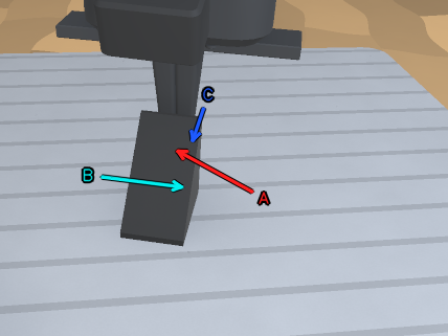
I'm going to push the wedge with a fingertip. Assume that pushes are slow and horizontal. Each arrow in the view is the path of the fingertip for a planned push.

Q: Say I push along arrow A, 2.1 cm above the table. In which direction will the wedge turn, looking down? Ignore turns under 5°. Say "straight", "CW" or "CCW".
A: CCW
